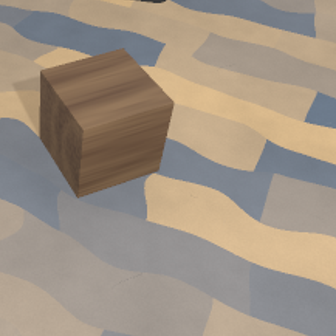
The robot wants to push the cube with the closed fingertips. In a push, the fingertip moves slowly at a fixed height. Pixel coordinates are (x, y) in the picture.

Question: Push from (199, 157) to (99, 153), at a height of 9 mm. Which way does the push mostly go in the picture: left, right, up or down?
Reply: left

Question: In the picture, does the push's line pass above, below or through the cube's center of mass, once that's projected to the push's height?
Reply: Below it

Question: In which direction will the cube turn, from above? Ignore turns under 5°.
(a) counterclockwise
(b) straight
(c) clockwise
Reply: c
